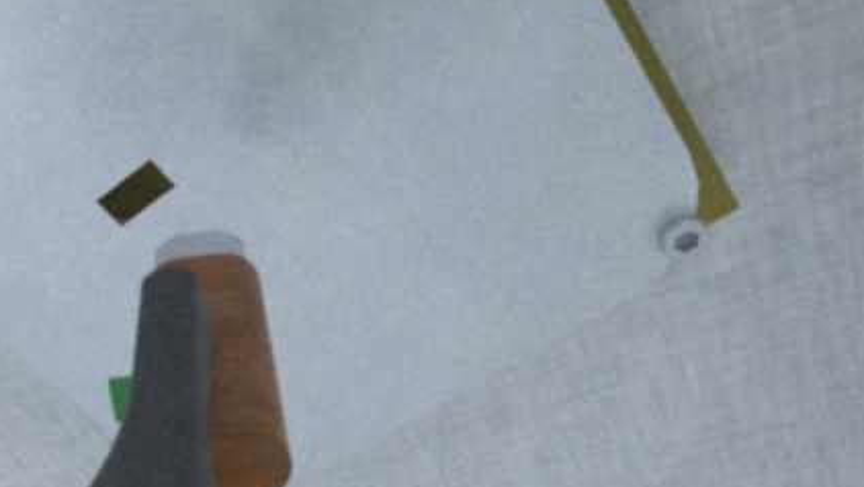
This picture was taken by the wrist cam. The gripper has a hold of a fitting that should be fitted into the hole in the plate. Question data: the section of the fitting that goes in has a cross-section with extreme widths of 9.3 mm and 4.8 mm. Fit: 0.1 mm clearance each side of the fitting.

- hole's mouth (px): (135, 193)
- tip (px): (199, 241)
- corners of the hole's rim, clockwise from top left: (95, 201), (150, 158), (176, 186), (121, 227)
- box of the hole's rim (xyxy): [95, 158, 176, 227]
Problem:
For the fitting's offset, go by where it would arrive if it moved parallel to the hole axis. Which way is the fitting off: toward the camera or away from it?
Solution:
Toward the camera, 5 mm.
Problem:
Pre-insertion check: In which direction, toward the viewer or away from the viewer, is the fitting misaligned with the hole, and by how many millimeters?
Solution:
Toward the viewer, 5 mm
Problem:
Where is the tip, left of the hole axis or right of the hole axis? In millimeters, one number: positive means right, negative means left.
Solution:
8
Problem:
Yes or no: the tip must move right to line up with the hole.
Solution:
no
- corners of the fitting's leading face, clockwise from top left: (176, 234), (219, 229), (221, 248), (178, 253)
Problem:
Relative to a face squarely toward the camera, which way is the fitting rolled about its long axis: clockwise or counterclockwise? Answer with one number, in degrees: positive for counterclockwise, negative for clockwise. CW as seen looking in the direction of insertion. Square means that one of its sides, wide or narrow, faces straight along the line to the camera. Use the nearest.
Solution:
2
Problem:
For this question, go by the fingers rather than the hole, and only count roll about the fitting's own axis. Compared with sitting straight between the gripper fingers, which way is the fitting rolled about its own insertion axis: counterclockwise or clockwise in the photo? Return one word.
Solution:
clockwise
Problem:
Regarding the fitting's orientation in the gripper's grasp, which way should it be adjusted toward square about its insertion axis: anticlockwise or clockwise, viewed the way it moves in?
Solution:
Anticlockwise
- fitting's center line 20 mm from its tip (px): (208, 353)
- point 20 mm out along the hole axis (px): (125, 278)
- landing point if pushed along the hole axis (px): (198, 161)
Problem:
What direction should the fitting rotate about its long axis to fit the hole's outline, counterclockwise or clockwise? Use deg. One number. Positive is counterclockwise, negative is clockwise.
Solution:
34
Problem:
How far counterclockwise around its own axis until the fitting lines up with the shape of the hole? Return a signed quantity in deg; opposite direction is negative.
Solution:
34
